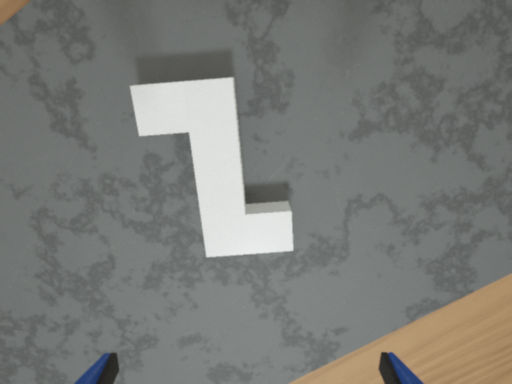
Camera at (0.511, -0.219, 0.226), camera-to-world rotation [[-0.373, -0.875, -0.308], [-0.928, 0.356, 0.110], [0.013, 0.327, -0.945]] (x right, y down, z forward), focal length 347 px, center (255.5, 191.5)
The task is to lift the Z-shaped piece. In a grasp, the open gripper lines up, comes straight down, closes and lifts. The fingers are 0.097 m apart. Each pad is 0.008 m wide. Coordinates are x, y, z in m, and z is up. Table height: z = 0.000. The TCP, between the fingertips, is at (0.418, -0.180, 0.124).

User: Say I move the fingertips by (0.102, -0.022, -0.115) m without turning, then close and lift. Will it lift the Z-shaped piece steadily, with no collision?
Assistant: No

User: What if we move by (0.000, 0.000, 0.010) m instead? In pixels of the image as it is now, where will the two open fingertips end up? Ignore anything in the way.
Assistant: (108, 382) and (388, 381)

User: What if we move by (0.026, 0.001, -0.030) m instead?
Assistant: (110, 262) and (336, 262)

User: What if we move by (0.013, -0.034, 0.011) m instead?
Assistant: (181, 323) and (482, 323)

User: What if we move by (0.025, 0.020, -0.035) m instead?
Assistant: (79, 272) and (295, 272)

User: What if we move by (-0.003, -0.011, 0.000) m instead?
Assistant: (149, 358) and (410, 357)
